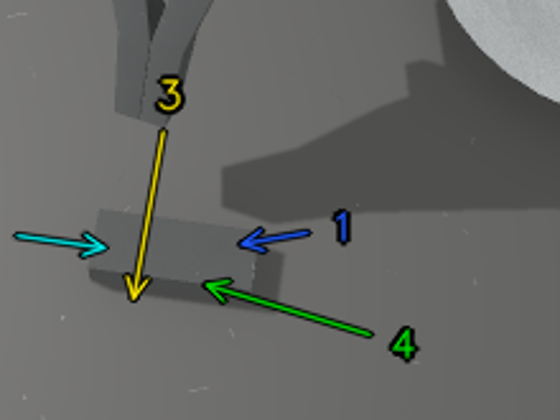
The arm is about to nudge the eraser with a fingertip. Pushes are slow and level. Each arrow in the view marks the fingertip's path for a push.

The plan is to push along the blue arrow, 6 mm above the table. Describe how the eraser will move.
It slides along with almost no turn.
